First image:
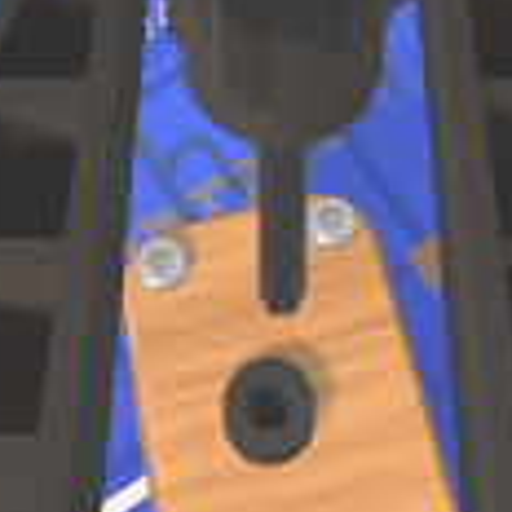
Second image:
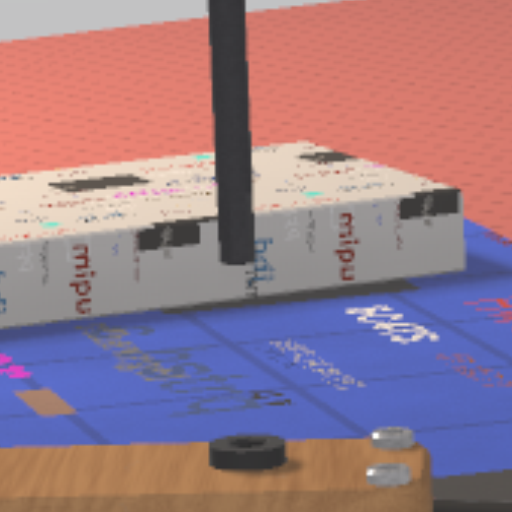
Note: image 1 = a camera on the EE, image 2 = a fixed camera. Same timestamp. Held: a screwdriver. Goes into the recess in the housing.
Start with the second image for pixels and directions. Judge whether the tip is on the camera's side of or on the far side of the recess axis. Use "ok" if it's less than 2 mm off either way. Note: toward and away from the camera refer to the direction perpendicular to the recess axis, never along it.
ok
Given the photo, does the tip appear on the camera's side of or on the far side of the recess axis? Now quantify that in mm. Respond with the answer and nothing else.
1.5 mm to the camera's side
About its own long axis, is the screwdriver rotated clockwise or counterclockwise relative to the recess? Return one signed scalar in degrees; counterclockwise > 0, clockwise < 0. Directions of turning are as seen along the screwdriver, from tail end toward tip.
-14.1
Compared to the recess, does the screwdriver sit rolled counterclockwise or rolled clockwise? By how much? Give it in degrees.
14.1° clockwise
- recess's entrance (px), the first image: (269, 404)
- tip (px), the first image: (282, 295)
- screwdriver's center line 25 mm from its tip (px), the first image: (282, 176)
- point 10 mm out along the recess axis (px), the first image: (269, 365)
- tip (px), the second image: (237, 262)
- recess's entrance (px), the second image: (247, 442)
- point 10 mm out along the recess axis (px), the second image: (244, 373)
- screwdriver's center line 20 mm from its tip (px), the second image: (231, 121)
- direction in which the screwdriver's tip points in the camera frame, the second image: [0.05, 0.99, 0.16]
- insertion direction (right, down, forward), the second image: [0.05, 0.99, 0.16]
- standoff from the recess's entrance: 26.3 mm
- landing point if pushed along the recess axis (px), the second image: (245, 445)
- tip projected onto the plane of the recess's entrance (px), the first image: (282, 402)
